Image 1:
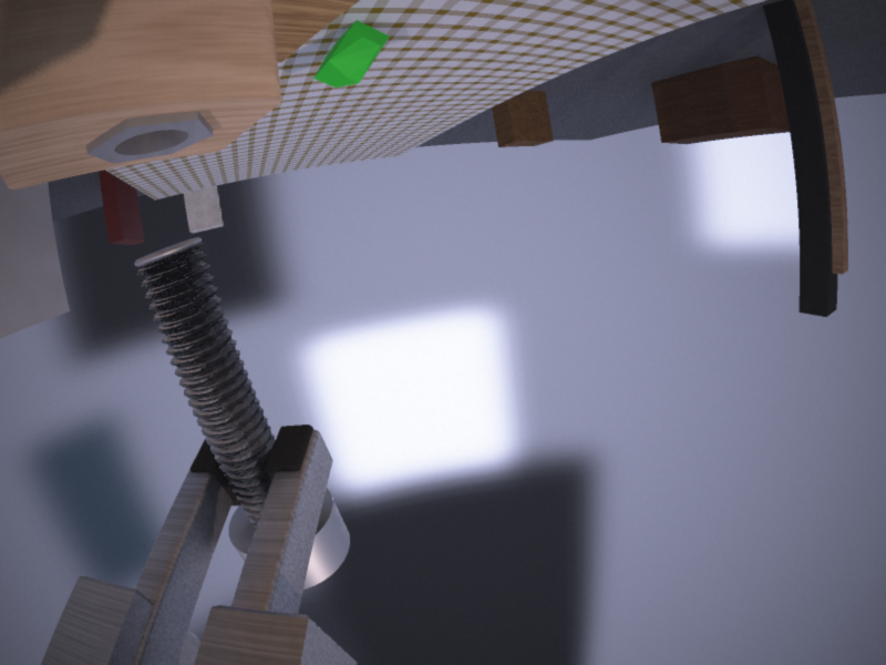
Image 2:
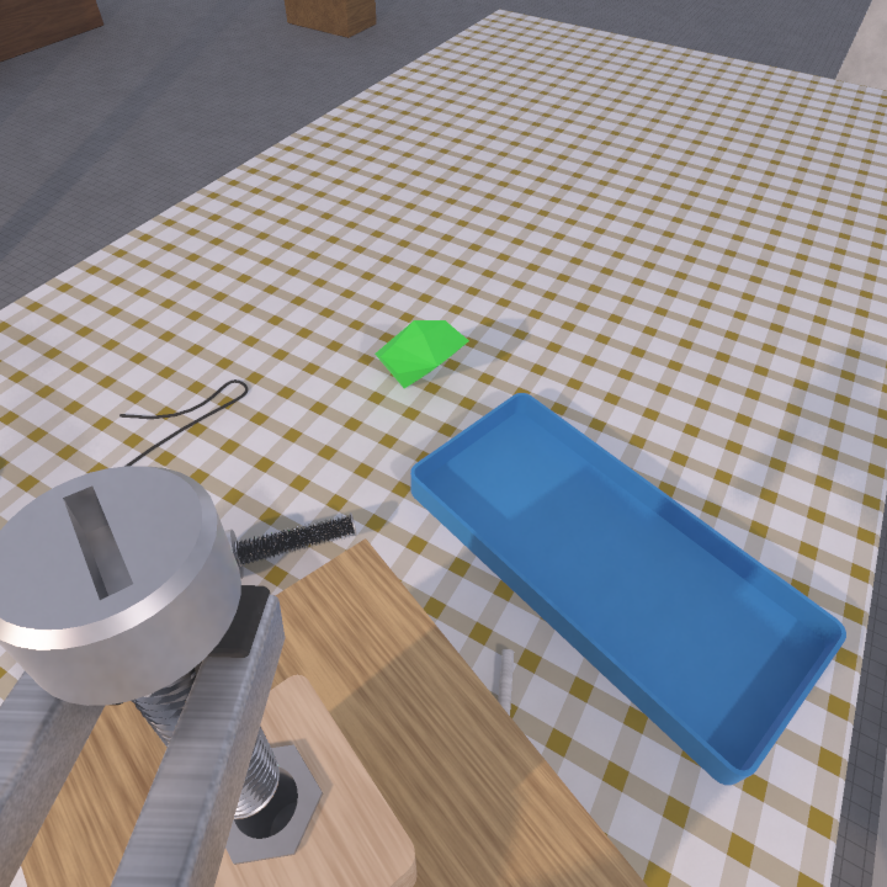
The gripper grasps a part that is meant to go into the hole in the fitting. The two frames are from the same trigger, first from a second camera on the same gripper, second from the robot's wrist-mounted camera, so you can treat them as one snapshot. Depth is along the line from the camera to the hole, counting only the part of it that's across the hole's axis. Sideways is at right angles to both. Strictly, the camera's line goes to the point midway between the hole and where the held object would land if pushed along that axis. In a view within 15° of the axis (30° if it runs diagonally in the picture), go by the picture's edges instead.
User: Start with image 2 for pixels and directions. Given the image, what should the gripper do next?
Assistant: Tilt the part's tail end 8 degrees down in the image, pivoting on its tip. Then guide it straight in.
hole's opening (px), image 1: (151,143)
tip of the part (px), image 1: (166,248)
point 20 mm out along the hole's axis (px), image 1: (164,234)
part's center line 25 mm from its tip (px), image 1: (205,356)
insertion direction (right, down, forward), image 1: [-0.15, -0.96, -0.25]
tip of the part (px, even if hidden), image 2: (245,781)
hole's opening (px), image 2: (265,801)
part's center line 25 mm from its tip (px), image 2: (217,736)
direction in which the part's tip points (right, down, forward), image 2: [0.01, 0.74, 0.68]
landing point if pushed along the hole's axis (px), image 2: (265,801)
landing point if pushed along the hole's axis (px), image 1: (151,143)

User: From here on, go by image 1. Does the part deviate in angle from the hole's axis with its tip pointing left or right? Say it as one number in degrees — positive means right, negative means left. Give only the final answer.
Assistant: -7

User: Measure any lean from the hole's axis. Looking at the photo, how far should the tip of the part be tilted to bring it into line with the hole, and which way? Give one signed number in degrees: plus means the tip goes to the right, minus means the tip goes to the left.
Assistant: 7°
